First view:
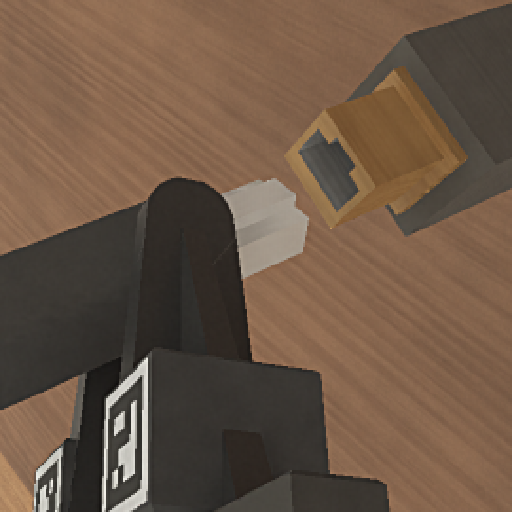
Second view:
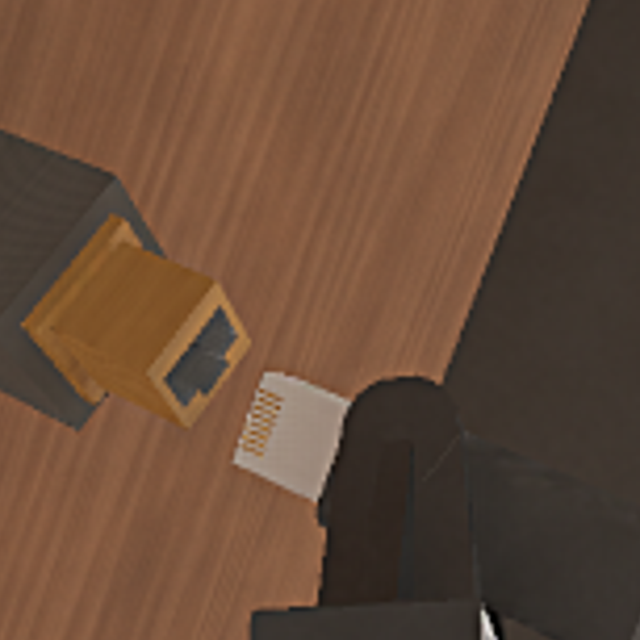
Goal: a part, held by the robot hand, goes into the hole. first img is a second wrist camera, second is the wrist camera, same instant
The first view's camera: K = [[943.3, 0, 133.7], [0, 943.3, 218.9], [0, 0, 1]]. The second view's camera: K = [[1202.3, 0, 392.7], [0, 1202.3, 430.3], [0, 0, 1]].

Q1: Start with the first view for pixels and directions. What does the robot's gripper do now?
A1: Swing the part's back end 2° toward the camera, pivoting on its tip. Roll it 28° clockwise, as seen from its back end. Shift the part 3.9 mm up in the image and 1.0 mm away from the camera. Then push it straight in.
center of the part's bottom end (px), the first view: (282, 214)
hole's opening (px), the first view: (327, 170)
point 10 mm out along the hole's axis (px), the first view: (282, 188)
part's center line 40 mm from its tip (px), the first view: (58, 307)
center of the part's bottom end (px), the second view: (262, 418)
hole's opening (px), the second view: (202, 357)
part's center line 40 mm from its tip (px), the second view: (550, 548)
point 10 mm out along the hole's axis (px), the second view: (263, 385)
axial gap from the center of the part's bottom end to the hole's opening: 12.7 mm
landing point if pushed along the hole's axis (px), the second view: (183, 380)
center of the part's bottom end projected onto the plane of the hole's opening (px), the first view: (340, 191)
